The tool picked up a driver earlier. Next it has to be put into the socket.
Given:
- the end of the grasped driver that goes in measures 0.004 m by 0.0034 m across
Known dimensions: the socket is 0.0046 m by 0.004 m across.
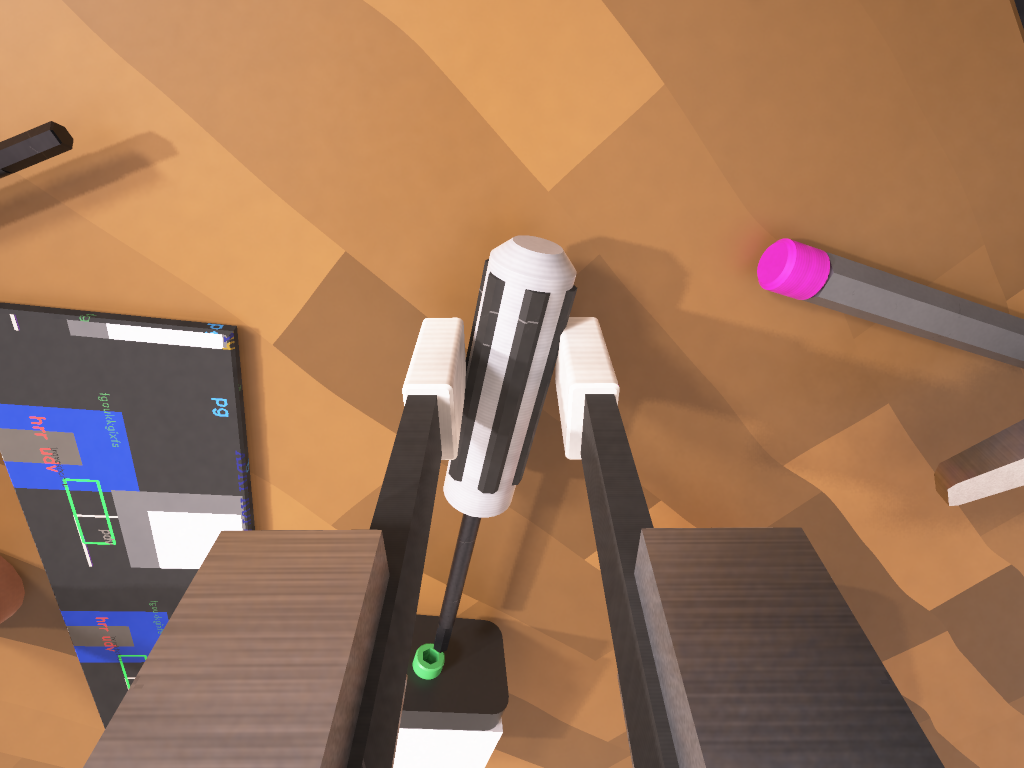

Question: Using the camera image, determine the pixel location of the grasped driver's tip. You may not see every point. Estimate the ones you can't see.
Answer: (440, 646)

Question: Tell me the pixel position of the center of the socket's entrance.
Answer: (430, 656)

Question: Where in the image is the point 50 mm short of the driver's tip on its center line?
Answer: (475, 501)

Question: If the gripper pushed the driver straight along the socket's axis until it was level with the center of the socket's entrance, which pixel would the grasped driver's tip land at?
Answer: (436, 657)

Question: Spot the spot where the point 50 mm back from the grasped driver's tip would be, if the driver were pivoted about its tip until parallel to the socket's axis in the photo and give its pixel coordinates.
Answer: (492, 503)

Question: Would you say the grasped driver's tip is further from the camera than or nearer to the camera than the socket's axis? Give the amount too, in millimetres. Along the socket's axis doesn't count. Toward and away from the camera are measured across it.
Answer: Further, 0.4 mm

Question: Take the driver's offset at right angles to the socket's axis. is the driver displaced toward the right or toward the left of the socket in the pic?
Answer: toward the right

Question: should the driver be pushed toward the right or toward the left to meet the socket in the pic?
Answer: toward the left

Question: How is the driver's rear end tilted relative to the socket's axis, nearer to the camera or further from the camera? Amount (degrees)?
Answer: Nearer, 1.4°

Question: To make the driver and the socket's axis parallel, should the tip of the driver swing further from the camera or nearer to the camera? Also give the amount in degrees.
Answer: Nearer, 1.4°
